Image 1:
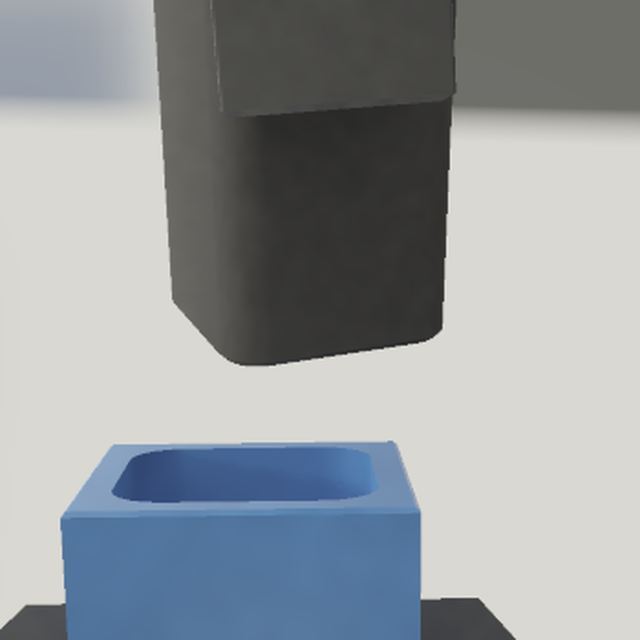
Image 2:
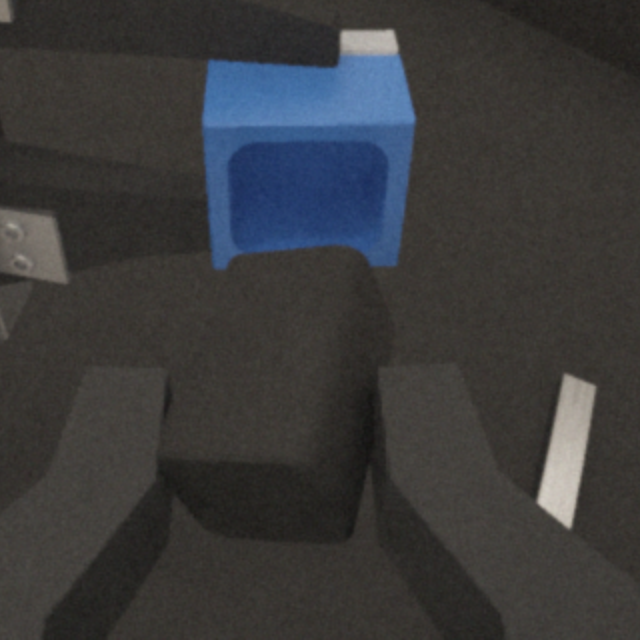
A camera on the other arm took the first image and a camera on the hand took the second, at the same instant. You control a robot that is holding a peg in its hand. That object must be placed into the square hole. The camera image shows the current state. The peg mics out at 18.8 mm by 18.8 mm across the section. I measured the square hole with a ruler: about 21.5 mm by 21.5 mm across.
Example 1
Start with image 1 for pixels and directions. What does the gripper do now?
Tilt the peg's rear end 14.5° away from the viewer, pivoting on its tip. Roll it 20.7° clockwise, as seen from its rear end. Move the peg 5.0 mm to the left. Then slide it straight in.
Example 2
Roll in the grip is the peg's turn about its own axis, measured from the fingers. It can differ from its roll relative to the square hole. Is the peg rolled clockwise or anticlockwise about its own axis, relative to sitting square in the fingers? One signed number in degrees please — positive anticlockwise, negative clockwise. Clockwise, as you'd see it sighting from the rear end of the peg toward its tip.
+20.7
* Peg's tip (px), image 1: (304, 317)
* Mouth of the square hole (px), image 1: (248, 472)
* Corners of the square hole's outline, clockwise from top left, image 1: (136, 449), (368, 446), (381, 499), (103, 503)
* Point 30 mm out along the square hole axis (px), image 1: (238, 101)
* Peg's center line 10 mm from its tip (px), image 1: (302, 197)
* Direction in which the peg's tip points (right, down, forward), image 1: [0.00, 0.87, 0.50]
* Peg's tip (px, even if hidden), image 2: (313, 297)
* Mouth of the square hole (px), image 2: (307, 202)
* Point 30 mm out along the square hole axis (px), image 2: (317, 382)
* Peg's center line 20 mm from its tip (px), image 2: (276, 423)
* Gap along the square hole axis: 12.9 mm
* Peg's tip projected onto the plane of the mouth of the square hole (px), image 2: (309, 228)
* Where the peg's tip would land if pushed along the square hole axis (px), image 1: (306, 470)
